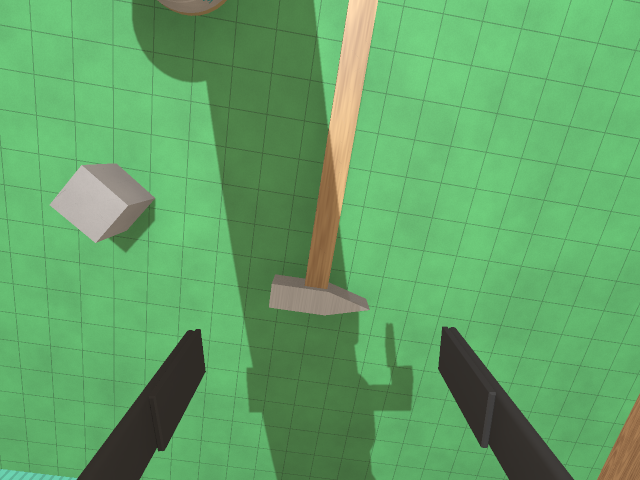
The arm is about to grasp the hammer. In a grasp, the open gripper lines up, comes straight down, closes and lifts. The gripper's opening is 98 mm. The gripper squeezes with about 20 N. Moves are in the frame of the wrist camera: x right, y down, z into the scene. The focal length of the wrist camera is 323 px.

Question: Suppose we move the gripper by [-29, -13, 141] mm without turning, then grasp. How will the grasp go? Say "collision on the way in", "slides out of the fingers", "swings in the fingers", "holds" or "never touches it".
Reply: holds

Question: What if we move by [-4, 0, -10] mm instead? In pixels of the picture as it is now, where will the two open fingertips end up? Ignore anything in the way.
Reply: [183, 358] and [437, 356]

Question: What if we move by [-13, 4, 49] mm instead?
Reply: [212, 327] and [385, 325]

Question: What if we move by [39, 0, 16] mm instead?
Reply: [300, 338] and [511, 336]

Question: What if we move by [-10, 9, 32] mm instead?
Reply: [206, 347] and [396, 344]

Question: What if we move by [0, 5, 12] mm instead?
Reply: [213, 352] and [429, 349]

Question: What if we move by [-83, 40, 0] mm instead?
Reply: [3, 446] and [239, 443]

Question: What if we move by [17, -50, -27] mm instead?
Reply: [225, 227] and [521, 224]

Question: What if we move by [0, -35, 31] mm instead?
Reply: [225, 261] and [416, 258]
